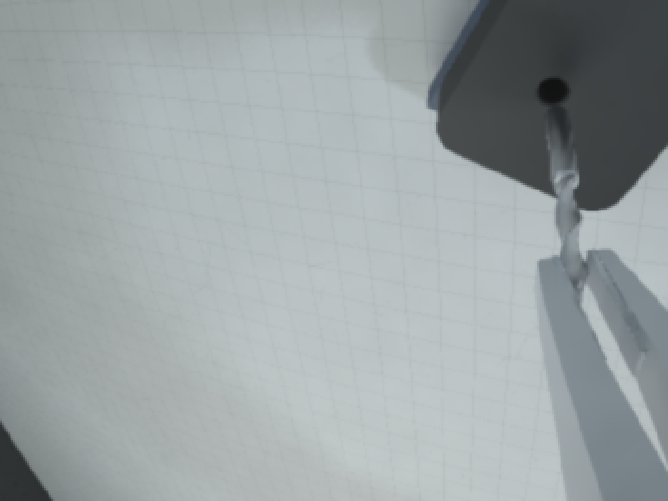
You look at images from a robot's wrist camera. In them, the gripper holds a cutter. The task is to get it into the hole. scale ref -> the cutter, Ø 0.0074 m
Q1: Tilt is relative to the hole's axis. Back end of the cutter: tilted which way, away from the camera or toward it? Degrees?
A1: Toward the camera, 3°
